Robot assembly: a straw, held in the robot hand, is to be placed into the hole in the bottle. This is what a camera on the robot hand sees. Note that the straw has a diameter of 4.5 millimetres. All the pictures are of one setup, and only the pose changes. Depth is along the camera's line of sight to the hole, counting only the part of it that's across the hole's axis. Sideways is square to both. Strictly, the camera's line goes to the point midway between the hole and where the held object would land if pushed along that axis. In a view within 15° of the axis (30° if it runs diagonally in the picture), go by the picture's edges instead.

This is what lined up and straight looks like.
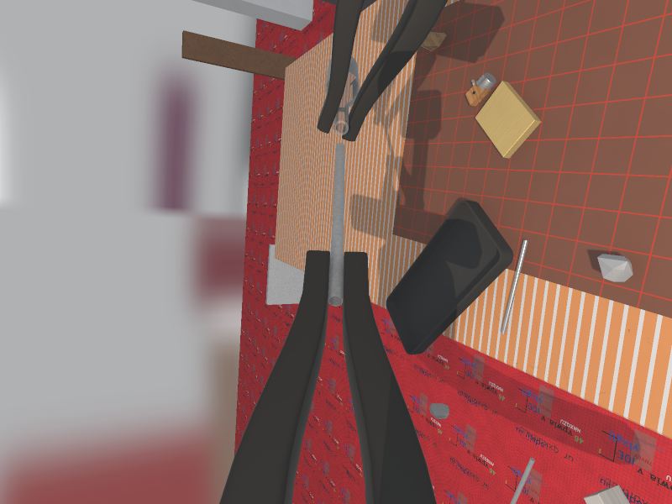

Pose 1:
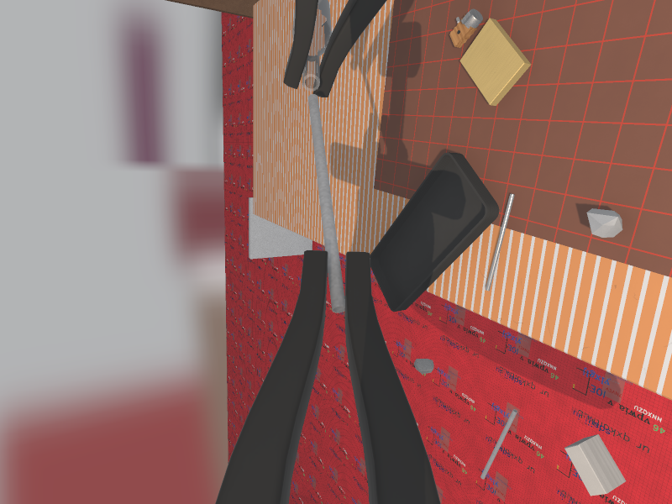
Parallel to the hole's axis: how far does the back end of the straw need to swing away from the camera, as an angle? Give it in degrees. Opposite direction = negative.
-9
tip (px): x=313, y=98
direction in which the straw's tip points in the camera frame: [-0.11, -0.82, 0.56]

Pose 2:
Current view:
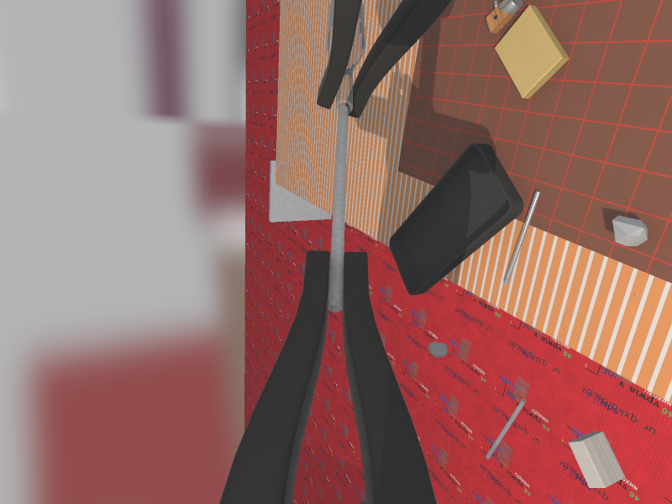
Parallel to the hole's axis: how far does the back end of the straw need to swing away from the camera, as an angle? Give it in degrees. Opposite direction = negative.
0
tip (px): x=343, y=109
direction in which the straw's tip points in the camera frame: [0.03, -0.78, 0.62]

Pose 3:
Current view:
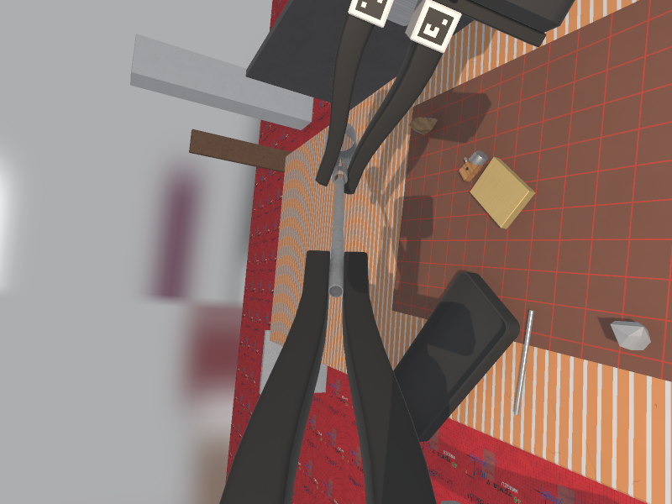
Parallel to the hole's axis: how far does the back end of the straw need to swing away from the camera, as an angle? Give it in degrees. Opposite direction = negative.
0
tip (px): x=339, y=182
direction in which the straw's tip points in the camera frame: [0.02, -0.45, 0.89]

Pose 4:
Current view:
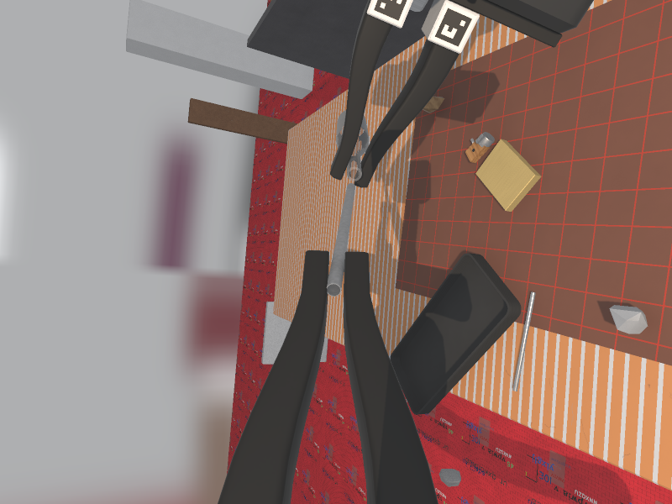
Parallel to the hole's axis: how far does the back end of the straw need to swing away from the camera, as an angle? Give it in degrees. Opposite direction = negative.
+6
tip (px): x=351, y=187
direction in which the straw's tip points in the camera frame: [0.08, -0.42, 0.90]

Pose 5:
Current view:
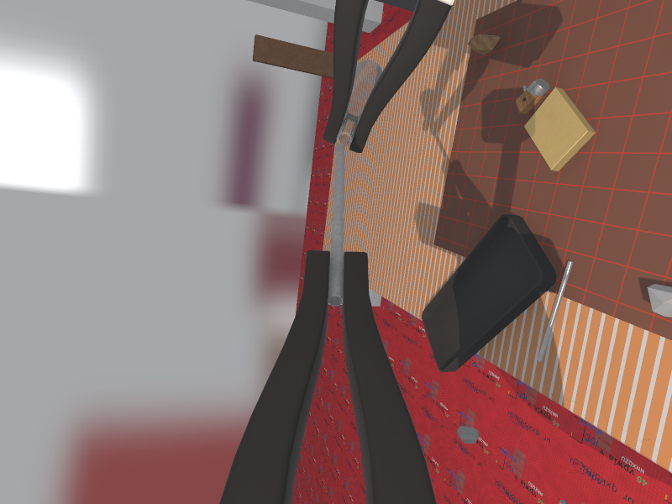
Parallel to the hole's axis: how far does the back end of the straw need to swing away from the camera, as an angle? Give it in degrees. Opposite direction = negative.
+3
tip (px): x=340, y=146
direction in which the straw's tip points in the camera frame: [0.02, -0.63, 0.78]

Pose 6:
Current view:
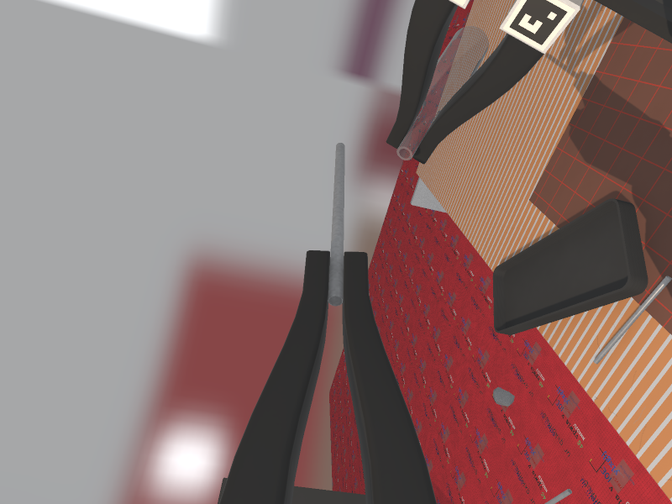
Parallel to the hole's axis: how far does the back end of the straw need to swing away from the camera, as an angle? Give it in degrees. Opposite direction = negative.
+26
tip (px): x=340, y=146
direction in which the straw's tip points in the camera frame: [0.02, -0.63, 0.78]

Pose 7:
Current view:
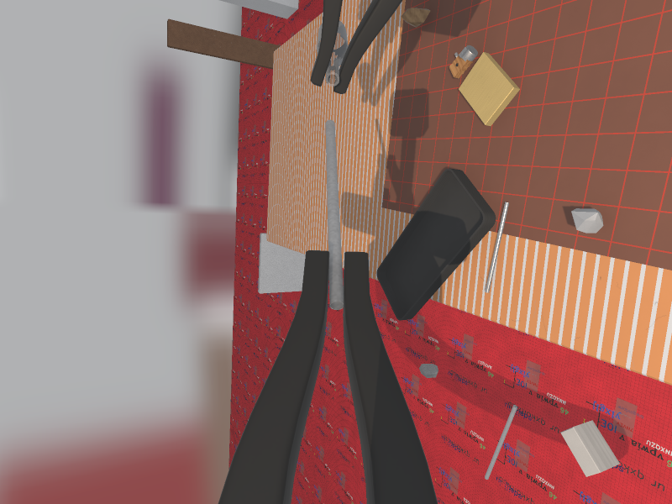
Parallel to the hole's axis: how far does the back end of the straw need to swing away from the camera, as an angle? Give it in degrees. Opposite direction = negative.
-7
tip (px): x=330, y=124
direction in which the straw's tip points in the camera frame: [-0.03, -0.73, 0.68]
